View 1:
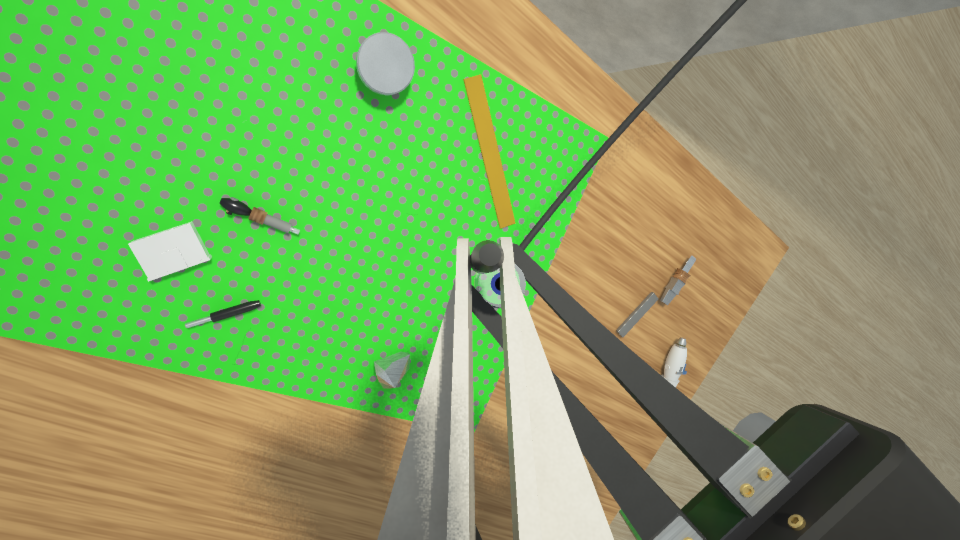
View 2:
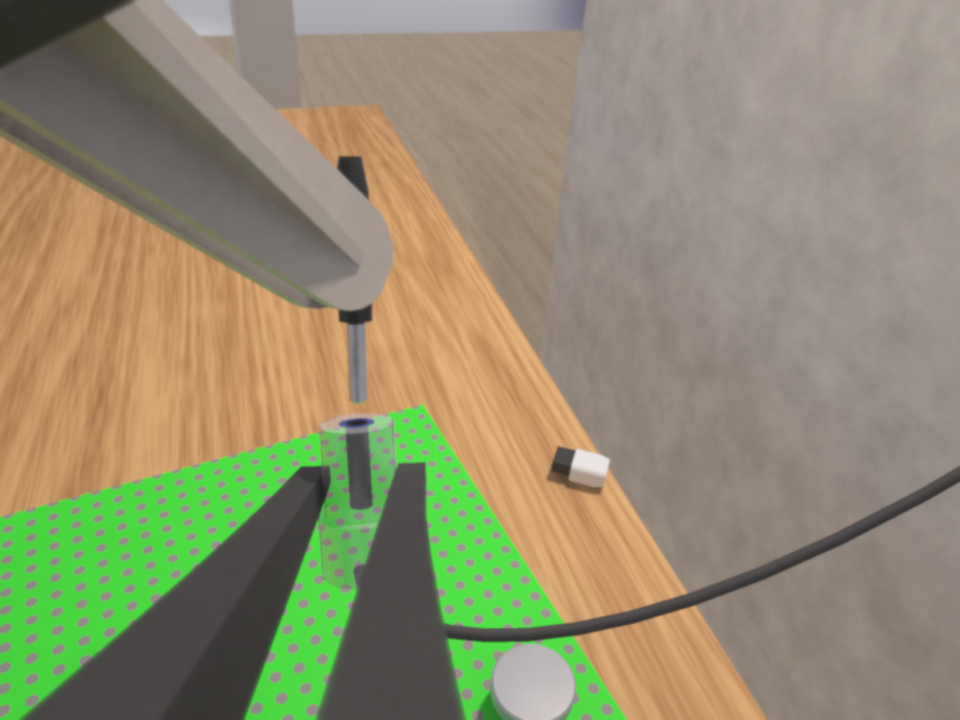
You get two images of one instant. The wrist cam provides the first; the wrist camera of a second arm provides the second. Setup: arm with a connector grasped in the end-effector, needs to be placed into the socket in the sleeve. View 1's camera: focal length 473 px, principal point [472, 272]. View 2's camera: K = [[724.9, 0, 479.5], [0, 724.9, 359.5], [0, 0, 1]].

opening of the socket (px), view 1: [502, 283]
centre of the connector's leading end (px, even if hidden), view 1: [479, 263]
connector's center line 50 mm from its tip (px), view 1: [489, 255]
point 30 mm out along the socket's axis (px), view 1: [508, 285]
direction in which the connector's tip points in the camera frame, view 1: [-0.03, 0.01, 1.00]
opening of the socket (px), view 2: [356, 422]
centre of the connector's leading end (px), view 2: [358, 402]
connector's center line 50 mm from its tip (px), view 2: [350, 165]
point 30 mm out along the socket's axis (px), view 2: [347, 276]
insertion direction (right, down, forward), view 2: [0.03, 0.98, 0.19]
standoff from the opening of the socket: 2 mm
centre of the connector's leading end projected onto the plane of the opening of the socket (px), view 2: [358, 410]
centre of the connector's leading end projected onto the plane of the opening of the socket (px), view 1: [479, 263]
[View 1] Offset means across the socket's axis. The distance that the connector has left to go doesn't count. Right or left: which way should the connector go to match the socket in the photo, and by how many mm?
Right, 7 mm
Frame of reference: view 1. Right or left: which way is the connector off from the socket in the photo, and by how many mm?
Left, 7 mm
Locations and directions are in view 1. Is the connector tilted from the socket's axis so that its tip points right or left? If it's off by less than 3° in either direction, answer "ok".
ok
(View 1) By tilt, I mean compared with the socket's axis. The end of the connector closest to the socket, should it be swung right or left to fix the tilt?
It should be swung right.
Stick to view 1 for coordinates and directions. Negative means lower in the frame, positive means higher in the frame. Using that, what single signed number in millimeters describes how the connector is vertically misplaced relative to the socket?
+7 mm
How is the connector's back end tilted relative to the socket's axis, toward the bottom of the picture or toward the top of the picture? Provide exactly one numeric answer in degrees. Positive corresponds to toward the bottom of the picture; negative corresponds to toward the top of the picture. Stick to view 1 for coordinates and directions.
-0.2
